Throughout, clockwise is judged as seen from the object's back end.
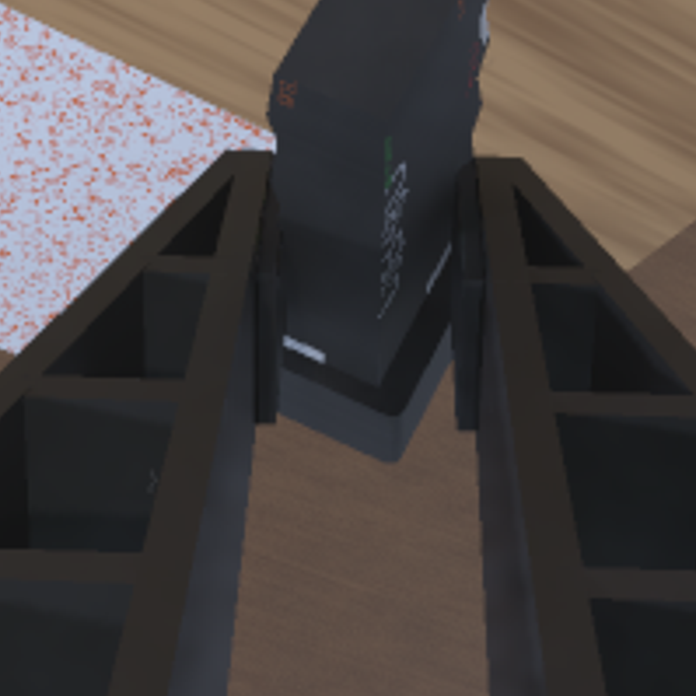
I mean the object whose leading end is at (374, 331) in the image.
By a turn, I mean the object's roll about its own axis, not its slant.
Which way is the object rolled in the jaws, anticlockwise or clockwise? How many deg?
Clockwise, 25°

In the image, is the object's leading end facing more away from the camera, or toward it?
Away
